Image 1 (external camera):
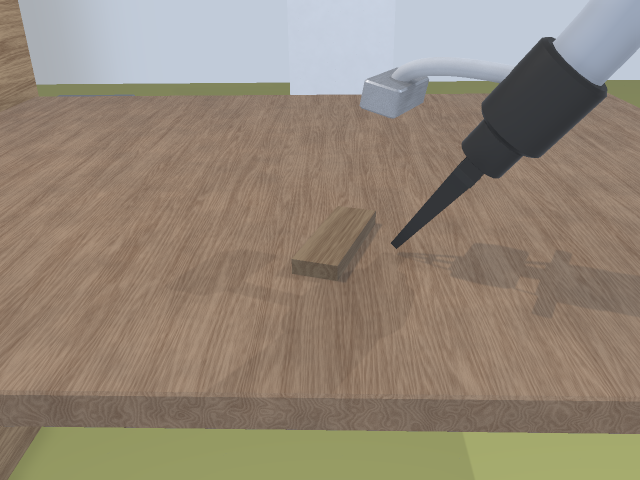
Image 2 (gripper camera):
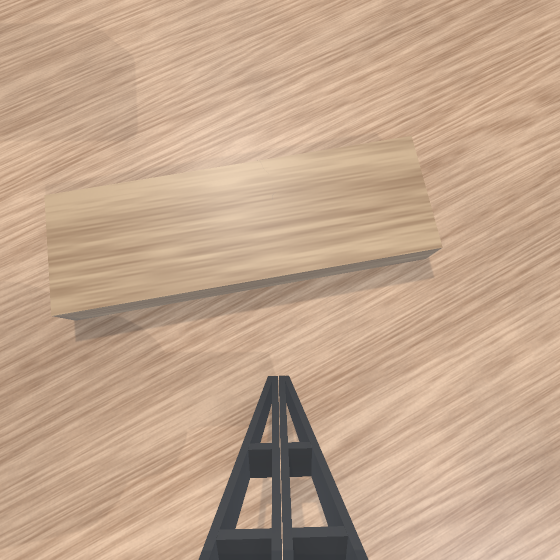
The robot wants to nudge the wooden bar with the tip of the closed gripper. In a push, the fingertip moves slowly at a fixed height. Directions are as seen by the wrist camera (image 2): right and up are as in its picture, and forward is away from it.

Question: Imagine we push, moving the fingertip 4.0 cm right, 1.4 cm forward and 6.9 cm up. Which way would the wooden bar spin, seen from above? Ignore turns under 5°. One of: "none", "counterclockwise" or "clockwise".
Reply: counterclockwise

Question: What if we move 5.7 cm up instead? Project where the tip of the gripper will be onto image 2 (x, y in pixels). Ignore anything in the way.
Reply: (278, 205)

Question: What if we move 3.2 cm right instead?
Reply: (378, 385)
